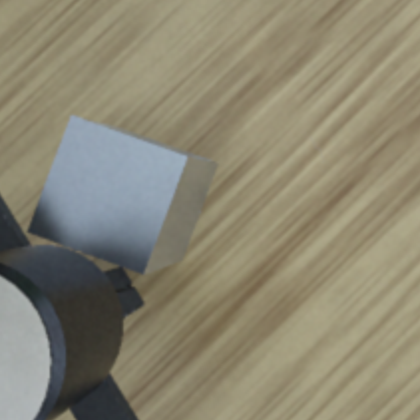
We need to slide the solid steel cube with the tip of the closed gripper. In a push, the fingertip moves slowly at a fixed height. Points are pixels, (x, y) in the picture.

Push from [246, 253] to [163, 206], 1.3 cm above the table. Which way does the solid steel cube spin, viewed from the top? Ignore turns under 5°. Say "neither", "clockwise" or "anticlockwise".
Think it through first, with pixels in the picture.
In the picture, it goes mostly left.
The center of mass is at [132, 194]. Projected to the push's height, it's at [142, 194].
The push's line passes through the center of mass.
Pushing left, through the center of mass, slides it with almost no turn.
Answer: neither
